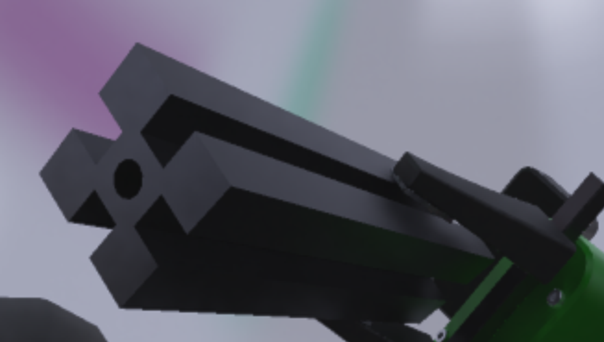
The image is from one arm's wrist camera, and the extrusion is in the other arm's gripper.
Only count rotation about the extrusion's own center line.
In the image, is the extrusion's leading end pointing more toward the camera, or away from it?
Toward

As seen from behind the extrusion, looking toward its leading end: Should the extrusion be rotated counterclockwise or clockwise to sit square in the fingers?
Clockwise

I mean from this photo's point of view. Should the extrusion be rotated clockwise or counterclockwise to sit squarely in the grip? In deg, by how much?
Counterclockwise, 11°
